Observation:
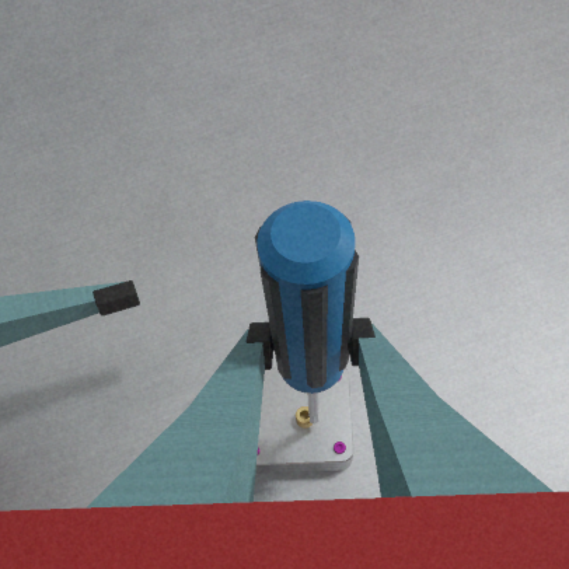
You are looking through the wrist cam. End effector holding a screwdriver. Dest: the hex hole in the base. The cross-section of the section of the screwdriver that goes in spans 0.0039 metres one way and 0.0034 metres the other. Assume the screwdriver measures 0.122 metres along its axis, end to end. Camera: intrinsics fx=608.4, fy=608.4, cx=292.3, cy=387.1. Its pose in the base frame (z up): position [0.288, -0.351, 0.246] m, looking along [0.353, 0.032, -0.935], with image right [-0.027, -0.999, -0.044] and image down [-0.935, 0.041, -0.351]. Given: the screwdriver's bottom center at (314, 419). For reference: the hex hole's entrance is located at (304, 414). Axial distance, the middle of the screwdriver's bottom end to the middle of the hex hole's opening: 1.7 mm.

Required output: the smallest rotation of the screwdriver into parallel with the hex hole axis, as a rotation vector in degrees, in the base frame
[0, 0, 0]

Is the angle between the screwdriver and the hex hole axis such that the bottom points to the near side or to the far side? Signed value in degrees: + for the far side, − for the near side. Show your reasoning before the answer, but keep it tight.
If it were straight, the screwdriver would be seen about 18° from end-on
It's seen about 18° from end-on
Its tail end leans 18 - 18 = 0°
Answer: 0

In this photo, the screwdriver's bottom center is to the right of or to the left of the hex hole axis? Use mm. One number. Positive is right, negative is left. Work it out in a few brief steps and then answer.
Bottom at (314, 419), hex hole at (304, 414)
Gap along the axis ≈ 1.7 mm
Pushed straight in, it lands at (314, 421)
Its miss has a component of 8.9 px right
Scale that way ≈ 2.58 px/mm
Offset = 8.9 / 2.58 = 3.4 mm
Answer: 3.4

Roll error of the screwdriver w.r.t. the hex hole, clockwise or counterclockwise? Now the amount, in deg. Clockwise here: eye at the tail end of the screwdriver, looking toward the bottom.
Unclear from this view: probably between 21 degrees clockwise and 13 degrees counterclockwise. A closer look or another angle would help.

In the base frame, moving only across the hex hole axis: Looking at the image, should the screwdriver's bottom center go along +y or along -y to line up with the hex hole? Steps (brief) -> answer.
Move right ≈ -3.5 mm, along [0.02, -1.00, 0.00]
Move to the far side ≈ 2.8 mm, along [1.00, 0.02, 0.00]
y: -3.5 × -1.0 + 2.8 × 0.02 = 3.6 mm
Answer: +y

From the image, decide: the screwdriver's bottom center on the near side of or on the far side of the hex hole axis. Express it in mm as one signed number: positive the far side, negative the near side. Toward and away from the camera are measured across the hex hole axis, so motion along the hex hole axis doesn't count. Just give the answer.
-2.8

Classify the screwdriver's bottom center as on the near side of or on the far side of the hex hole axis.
Near side

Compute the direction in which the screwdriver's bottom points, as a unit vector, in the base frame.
[0.00, 0.00, -1.00]

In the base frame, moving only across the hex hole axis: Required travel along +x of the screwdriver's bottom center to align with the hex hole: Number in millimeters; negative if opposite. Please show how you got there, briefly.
Move right ≈ -3.5 mm, along [0.02, -1.00, 0.00]
Move to the far side ≈ 2.8 mm, along [1.00, 0.02, 0.00]
x: -3.5 × 0.02 + 2.8 × 1.0 = 2.7 mm
Answer: 2.7

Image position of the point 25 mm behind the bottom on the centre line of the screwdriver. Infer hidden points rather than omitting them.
(313, 397)

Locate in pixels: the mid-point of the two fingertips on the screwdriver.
(310, 333)

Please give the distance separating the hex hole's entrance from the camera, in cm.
23.7 cm

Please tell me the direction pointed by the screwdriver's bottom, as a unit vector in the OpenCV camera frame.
[0.05, 0.35, 0.93]

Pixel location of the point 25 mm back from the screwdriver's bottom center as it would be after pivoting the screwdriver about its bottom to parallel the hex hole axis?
(313, 398)
